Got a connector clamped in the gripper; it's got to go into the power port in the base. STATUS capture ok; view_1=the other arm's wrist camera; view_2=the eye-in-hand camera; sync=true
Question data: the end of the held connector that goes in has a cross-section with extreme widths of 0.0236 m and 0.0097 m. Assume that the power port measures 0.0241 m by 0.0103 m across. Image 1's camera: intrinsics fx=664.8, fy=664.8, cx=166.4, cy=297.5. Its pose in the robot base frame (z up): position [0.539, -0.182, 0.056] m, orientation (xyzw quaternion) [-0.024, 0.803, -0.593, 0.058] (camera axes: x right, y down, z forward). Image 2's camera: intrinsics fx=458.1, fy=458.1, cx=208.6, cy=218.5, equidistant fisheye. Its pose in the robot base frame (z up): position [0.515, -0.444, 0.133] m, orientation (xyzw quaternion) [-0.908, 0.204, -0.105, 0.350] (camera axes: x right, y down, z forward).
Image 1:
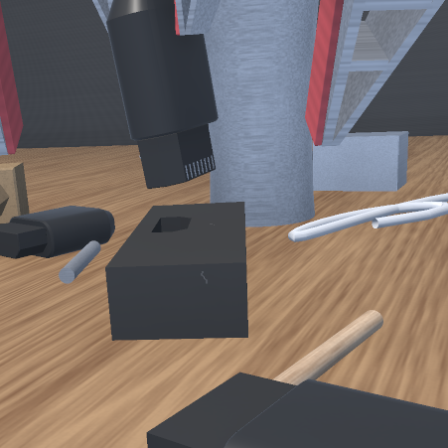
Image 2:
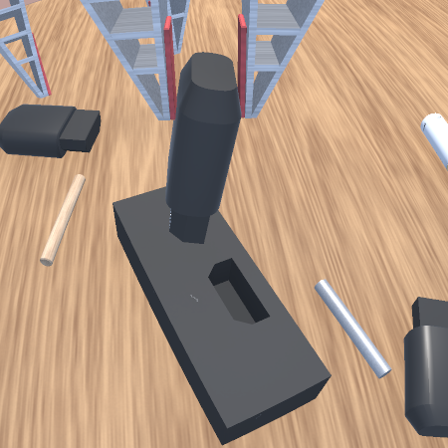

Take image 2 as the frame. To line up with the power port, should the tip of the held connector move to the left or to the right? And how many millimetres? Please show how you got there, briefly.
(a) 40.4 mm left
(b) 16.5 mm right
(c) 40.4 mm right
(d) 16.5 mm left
Leading end at (186, 214), power port at (235, 291)
Gap along the axis ≈ 16.3 mm
Pushed straight in, it lands at (186, 248)
Its miss has a component of 53.0 px to the left
Scale that way ≈ 3.21 px/mm
Offset = 53.0 / 3.21 = 16.5 mm
Answer: b
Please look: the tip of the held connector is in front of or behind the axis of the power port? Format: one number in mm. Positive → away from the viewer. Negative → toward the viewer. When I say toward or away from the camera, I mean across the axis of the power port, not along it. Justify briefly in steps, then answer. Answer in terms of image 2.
Image 2: leading end at (186, 214), power port at (235, 291)
Image 1: leading end at (185, 177), power port at (172, 223)
Let g be the gap along the axis, d the offset away from image 2's camera, and s the offset to the right in image 2
s ≈ -16.5 mm
In image 2 it looks 20.1 mm out along the axis: 0.56 g + 0.82 d + 0.09 s = 20.1
In image 1 it looks 12.0 mm out along the axis: 0.98 g - 0.15 d + 0.11 s = 12.0
Solving: g = 16.4 mm, d = 15.1 mm
Answer: +15.1
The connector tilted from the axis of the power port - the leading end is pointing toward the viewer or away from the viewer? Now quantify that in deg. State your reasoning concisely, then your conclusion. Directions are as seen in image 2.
Leading end at (186, 214)
30 mm back along its center line: (202, 128)
If it were straight, that would be at (188, 132)
The difference has a component of 5.6 px away from the viewer
At about 2.33 px/mm, that's 5.6 / 2.33 = 2.4 mm
Its back end leans asin(2.4 / 30) = 5° that way, so its leading end points toward the viewer
Answer: 5° toward
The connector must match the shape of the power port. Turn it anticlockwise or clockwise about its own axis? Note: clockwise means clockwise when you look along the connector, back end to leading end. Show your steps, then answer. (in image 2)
Across its leading end, its midline runs from (170, 212) to (202, 215)
Matched to the power port, that would run from (171, 217) to (201, 211)
So it's rolled about 25° clockwise
Answer: Anticlockwise
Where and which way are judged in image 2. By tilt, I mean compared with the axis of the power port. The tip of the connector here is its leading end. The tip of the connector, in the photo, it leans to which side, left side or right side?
left
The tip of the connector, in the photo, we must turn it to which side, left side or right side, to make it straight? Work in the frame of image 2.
right
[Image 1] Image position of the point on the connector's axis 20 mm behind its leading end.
(170, 100)
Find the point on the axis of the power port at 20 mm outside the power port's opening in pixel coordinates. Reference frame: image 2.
(242, 250)
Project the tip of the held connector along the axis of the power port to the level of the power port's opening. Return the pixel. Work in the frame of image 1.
(189, 237)
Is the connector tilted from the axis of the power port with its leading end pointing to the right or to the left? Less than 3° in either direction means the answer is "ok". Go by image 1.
Right
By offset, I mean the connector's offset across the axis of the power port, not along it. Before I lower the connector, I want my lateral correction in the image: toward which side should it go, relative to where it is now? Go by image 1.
The left.
